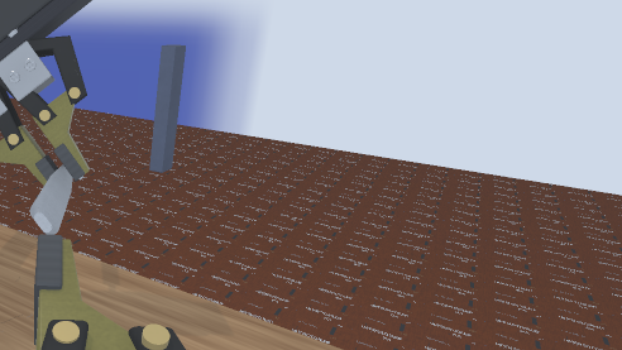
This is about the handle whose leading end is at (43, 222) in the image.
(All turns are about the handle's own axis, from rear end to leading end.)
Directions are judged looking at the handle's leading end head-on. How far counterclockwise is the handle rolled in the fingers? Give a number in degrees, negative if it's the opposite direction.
1
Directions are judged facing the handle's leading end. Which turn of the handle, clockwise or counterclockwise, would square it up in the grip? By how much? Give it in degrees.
1° clockwise
